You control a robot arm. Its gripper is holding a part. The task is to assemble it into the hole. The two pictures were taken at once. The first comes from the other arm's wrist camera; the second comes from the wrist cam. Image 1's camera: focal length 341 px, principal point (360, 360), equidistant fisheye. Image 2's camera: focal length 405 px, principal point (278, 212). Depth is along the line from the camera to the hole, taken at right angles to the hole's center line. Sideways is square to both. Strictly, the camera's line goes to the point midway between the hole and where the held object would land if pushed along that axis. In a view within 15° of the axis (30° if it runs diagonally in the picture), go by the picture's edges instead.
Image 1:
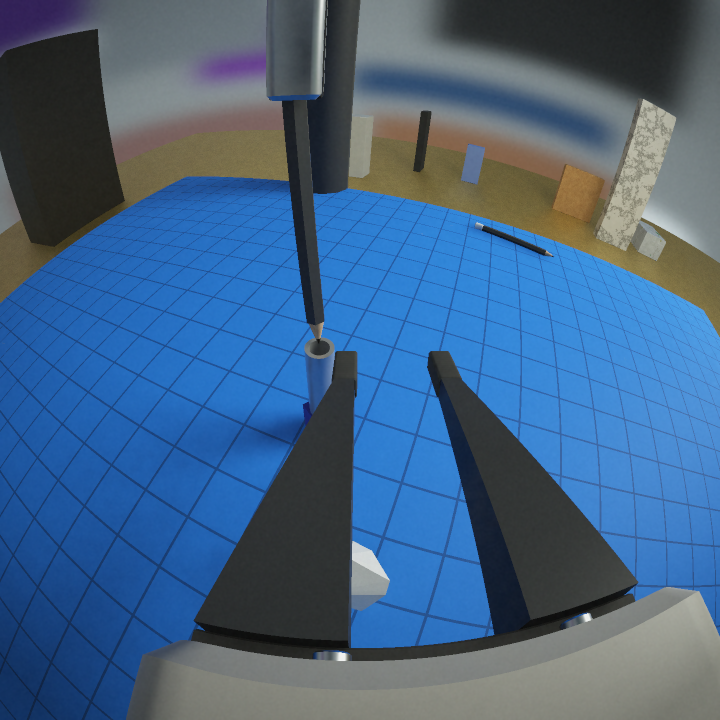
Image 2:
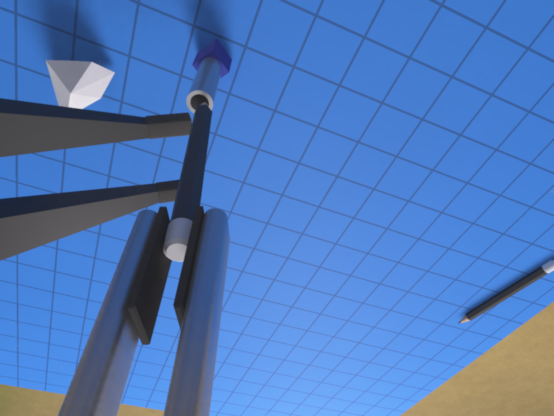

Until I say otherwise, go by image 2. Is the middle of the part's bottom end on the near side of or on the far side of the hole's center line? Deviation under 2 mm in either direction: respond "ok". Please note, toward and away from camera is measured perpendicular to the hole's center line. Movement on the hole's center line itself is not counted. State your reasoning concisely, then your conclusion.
Image 2: leading end at (205, 102), hole at (199, 103)
Image 1: leading end at (318, 342), hole at (319, 347)
Let g be the gap along the axis, d the offset away from image 2's camera, and s the offset to the right in image 2
s ≈ 2.3 mm
In image 2 it looks -1.2 mm out along the axis: 0.45 g + 0.89 d - 0.01 s = -1.2
In image 1 it looks 2.0 mm out along the axis: 0.71 g - 0.31 d + 0.64 s = 2.0
Solving: g = 0.1 mm, d = -1.4 mm
=> ok
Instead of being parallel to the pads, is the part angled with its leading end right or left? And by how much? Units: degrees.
Left, 4°
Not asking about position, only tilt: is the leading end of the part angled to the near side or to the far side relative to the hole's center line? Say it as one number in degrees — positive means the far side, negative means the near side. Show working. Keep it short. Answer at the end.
If it were straight, the part would be seen about 26° from end-on
It's seen about 21° from end-on
Its back end leans 26 - 21 = 5° to the near side, so its leading end points to the far side
=> 5
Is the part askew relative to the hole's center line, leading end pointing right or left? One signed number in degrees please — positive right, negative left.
-2
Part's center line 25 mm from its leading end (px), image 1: (312, 292)
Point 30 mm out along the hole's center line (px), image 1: (317, 288)
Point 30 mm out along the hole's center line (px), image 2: (189, 134)
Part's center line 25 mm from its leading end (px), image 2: (201, 123)
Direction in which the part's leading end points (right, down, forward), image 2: [-0.08, -0.58, 0.81]
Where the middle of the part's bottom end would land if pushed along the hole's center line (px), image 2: (205, 102)
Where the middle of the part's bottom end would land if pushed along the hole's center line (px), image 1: (318, 343)
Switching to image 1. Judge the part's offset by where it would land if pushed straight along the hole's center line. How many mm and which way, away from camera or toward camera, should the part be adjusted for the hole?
2.7 mm toward the camera.
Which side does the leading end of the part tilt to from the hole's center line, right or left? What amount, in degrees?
Right, 4°
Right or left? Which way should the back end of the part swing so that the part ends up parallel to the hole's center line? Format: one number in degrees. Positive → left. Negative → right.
-4
